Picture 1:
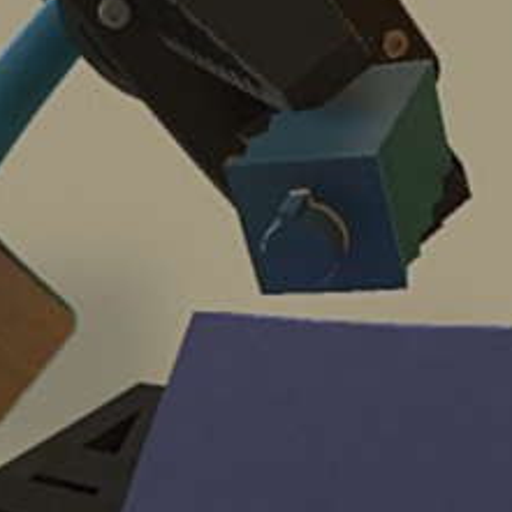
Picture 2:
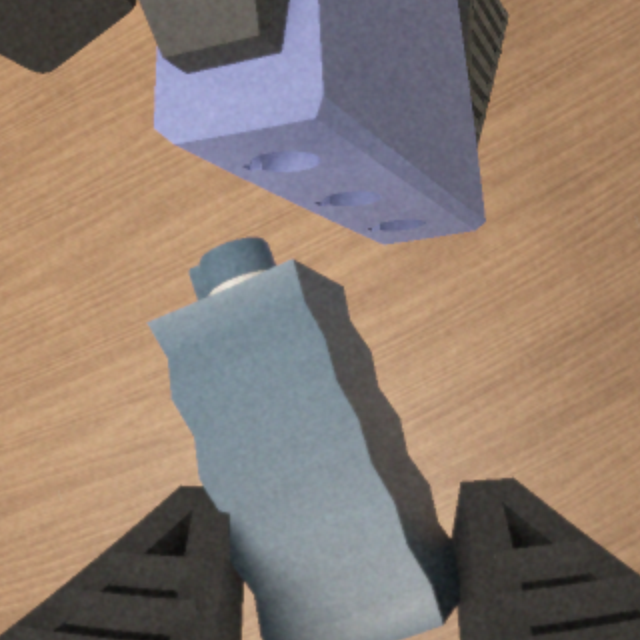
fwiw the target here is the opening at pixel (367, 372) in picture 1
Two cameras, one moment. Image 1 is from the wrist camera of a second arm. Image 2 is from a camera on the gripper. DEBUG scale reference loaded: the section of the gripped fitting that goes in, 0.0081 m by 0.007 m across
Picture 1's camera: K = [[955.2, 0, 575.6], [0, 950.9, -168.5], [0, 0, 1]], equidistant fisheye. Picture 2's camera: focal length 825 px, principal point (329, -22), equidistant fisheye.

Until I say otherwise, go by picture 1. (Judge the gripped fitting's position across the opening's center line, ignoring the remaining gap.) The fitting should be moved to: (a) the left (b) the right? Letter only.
b
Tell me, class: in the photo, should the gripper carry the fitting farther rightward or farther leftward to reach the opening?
It should carry it farther rightward.
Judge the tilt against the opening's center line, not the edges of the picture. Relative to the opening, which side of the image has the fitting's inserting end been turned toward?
Left
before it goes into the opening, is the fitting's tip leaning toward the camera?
yes
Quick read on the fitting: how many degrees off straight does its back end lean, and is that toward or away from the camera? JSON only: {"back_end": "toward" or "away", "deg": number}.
{"back_end": "away", "deg": 18}
